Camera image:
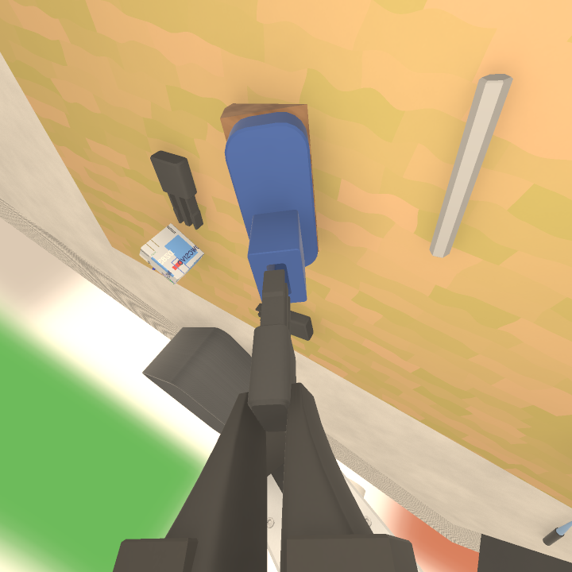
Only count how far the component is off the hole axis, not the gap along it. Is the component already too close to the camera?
Yes
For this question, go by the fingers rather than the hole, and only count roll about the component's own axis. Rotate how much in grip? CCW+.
+15°
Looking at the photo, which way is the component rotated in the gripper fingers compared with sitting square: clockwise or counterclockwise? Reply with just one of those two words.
clockwise
